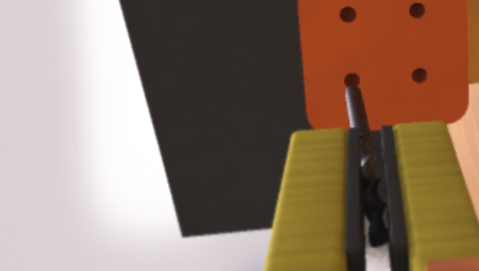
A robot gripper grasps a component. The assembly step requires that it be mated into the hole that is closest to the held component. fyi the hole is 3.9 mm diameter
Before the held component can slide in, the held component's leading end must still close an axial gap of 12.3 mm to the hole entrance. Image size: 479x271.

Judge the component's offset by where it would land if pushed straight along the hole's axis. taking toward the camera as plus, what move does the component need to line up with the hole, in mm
-1.3 mm
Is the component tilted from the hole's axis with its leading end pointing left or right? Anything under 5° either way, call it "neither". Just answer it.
neither
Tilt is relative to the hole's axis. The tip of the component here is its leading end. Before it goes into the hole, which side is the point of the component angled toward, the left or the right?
It's angled toward the left.
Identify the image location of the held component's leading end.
(353, 92)
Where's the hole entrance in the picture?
(352, 80)
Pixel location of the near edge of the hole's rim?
(351, 72)
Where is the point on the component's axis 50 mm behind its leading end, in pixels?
(373, 196)
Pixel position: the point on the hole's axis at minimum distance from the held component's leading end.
(353, 97)
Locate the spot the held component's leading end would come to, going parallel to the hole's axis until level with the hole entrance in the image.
(351, 75)
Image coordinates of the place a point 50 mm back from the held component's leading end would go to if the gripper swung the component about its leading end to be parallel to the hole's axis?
(361, 199)
